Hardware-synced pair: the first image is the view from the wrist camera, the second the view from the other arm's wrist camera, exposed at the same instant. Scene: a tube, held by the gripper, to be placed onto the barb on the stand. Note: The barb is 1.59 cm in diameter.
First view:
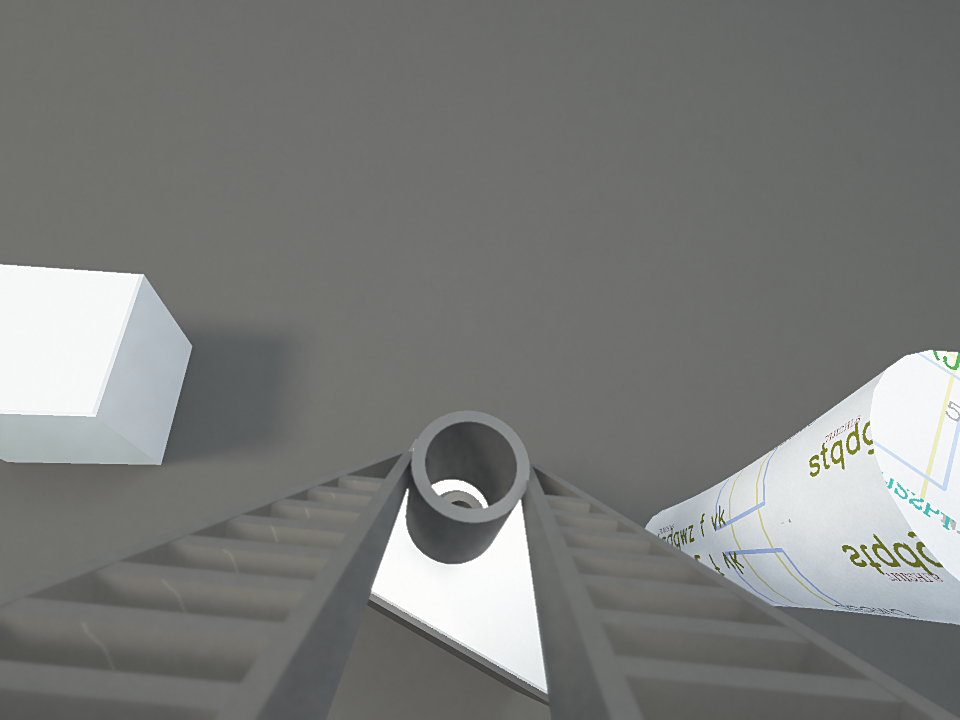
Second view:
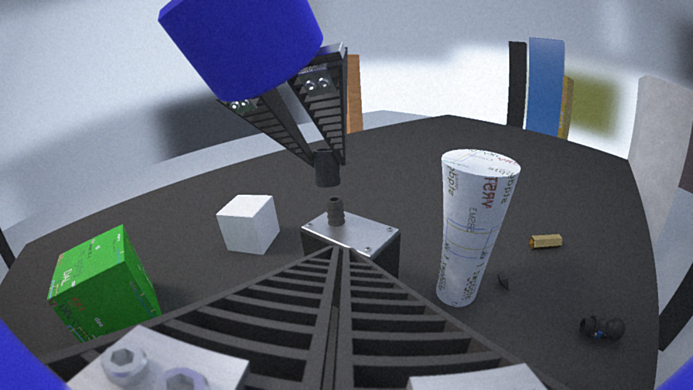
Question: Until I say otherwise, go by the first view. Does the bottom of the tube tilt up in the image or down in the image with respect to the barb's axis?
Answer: down
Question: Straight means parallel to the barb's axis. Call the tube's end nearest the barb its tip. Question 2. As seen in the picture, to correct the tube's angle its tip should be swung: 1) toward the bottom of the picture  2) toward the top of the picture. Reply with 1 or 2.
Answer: 2
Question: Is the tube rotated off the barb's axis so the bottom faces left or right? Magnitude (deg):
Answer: 0°
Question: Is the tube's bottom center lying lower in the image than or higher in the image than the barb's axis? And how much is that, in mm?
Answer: lower, 2.7 mm
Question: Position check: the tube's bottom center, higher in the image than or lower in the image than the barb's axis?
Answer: lower
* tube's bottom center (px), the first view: [452, 515]
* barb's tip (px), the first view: [459, 516]
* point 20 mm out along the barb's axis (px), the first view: [470, 498]
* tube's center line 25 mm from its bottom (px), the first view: [468, 470]
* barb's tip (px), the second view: [334, 199]
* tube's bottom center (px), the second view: [328, 183]
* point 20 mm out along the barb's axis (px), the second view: [332, 177]
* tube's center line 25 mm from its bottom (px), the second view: [326, 154]
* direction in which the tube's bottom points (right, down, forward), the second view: [0.04, 0.94, 0.33]
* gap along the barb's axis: 15.4 mm
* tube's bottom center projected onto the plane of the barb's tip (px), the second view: [329, 200]
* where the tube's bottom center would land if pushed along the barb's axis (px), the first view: [445, 527]
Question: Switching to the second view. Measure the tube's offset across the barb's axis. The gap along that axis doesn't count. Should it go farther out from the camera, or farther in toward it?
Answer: Farther out from the camera, 1.6 mm.
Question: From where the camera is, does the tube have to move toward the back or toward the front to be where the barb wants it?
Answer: back
